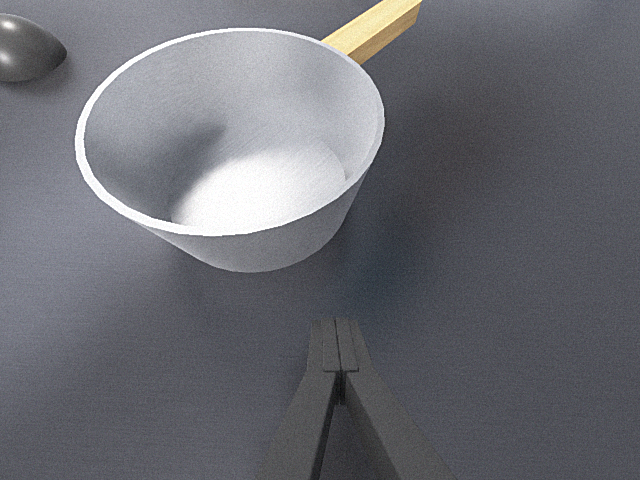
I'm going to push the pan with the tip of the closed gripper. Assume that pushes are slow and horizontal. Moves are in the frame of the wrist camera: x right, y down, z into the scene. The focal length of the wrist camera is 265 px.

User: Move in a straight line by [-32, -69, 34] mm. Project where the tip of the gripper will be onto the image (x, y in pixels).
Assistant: [276, 195]

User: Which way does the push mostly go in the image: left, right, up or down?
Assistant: up

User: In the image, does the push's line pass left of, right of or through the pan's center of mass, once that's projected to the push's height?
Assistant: Through it

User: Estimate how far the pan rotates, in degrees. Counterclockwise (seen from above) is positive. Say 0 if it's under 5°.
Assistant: 0

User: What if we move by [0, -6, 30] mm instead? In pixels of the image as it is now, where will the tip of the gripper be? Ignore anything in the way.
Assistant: [331, 304]

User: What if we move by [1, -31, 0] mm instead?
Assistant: [337, 265]

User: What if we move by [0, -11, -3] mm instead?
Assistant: [335, 310]

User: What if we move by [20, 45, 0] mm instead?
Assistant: [377, 431]
